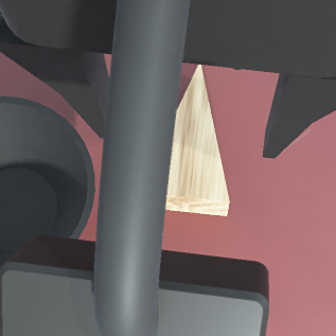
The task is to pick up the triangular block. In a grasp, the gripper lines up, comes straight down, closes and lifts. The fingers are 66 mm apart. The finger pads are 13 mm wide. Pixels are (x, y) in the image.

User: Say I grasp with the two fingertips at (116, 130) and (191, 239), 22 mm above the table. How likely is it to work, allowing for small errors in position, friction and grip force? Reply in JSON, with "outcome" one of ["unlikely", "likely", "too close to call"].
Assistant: {"outcome": "too close to call"}
